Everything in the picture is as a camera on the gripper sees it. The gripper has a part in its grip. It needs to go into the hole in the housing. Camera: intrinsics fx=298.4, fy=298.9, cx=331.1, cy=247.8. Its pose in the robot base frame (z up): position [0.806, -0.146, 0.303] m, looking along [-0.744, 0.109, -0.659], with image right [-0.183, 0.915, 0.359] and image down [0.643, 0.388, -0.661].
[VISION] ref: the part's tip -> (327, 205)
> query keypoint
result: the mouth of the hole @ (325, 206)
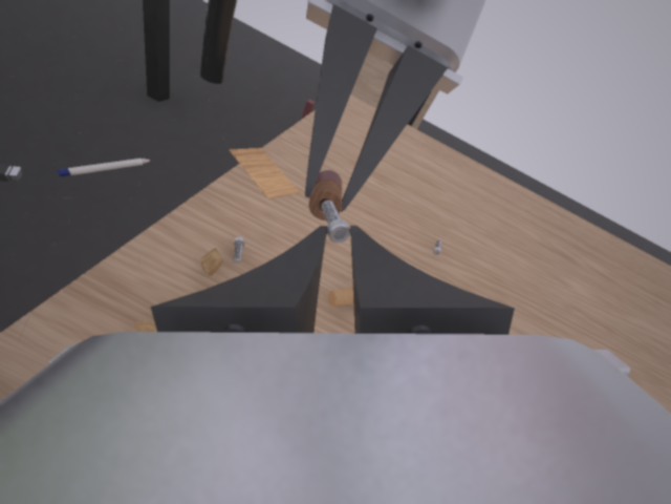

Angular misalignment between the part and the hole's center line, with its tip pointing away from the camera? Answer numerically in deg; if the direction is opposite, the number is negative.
-4
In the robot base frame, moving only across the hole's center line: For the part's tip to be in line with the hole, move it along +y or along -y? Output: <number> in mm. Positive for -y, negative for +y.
1
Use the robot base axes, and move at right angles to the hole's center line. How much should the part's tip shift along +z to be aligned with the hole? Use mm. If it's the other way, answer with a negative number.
-2
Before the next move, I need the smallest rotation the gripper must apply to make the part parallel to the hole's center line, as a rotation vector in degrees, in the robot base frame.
[3, 0, -15]
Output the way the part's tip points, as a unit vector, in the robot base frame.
[-0.92, -0.34, -0.20]
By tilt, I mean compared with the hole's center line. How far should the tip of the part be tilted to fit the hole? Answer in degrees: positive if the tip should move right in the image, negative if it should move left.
+15°
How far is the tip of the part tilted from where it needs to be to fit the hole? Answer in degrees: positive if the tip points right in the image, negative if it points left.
-15°
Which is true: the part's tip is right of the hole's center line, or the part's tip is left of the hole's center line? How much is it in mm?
1 mm right
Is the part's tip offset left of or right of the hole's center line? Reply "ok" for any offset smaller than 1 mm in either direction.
Right
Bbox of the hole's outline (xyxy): [318, 199, 332, 212]
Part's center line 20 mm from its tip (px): (334, 222)
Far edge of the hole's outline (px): (324, 212)
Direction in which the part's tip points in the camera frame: [-0.22, -0.59, 0.78]
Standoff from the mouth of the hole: 4 mm
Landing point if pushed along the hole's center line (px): (327, 203)
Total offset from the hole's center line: 2 mm
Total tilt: 16 degrees
